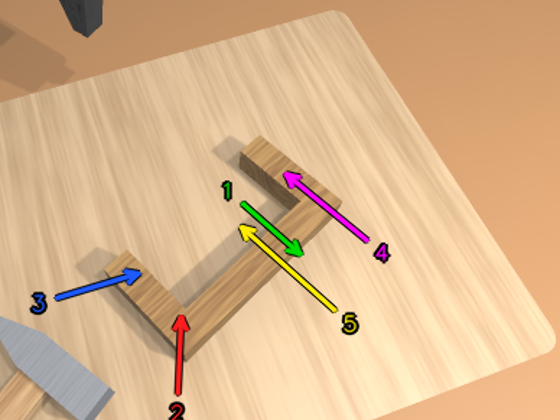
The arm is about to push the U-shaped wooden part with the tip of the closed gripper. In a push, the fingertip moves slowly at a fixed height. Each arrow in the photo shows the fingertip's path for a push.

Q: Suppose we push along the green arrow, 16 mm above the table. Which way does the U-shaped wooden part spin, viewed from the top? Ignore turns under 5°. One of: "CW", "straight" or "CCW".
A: CW
